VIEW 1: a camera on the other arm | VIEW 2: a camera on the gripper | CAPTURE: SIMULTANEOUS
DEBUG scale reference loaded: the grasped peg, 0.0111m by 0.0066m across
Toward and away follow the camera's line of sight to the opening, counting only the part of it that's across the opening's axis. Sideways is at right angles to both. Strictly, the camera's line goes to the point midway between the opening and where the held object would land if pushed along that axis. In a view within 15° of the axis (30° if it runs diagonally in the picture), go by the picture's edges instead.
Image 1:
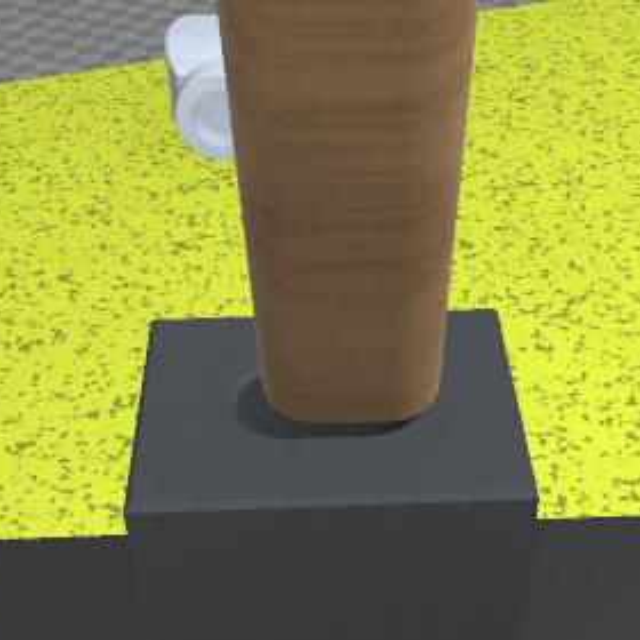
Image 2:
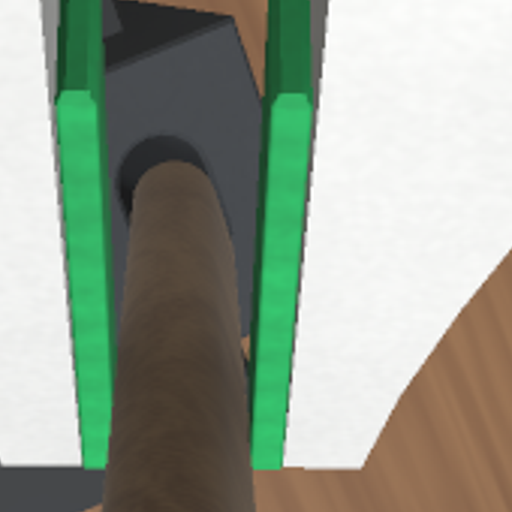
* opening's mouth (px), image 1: (327, 397)
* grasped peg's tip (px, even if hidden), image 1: (350, 384)
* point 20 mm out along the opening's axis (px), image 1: (316, 85)
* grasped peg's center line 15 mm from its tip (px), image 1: (349, 211)
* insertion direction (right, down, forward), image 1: [0.01, 0.71, 0.71]
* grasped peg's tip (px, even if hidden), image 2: (184, 228)
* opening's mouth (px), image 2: (174, 209)
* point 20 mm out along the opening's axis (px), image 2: (251, 247)
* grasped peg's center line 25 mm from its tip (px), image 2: (183, 319)
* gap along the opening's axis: 0.9 mm
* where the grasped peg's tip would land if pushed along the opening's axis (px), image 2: (181, 226)
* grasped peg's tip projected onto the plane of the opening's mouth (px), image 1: (351, 395)

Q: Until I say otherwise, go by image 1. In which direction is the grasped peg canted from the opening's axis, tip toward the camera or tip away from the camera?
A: away

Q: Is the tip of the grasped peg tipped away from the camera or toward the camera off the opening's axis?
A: away

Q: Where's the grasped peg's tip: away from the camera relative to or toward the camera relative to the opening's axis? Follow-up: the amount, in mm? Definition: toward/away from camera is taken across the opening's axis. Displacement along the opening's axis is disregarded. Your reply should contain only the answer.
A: 0.0 mm

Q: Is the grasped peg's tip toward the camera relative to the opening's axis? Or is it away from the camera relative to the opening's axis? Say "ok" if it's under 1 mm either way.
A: ok

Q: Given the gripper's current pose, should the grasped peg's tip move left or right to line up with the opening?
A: left

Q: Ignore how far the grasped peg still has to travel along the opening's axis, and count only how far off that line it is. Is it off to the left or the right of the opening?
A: right

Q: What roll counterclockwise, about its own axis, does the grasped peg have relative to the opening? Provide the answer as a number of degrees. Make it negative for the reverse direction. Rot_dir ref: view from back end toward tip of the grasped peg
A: -2

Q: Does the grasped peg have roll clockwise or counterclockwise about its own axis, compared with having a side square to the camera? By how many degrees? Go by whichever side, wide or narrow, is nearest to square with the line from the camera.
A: 0°

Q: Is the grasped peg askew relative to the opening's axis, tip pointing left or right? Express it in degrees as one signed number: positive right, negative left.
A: 0

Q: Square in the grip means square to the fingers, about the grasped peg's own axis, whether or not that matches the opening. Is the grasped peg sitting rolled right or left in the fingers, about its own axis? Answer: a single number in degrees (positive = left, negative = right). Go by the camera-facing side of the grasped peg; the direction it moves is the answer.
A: -18
